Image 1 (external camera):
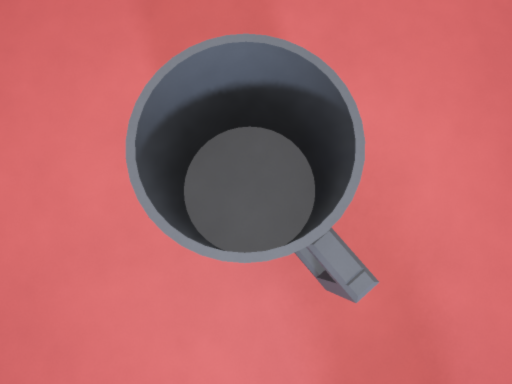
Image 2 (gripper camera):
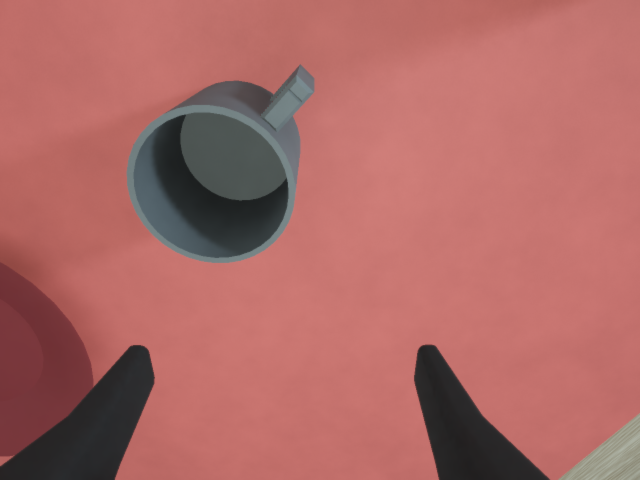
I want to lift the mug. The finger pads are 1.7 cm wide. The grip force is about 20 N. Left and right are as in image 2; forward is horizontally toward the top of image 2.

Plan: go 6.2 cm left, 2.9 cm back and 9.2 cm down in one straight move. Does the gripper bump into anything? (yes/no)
no
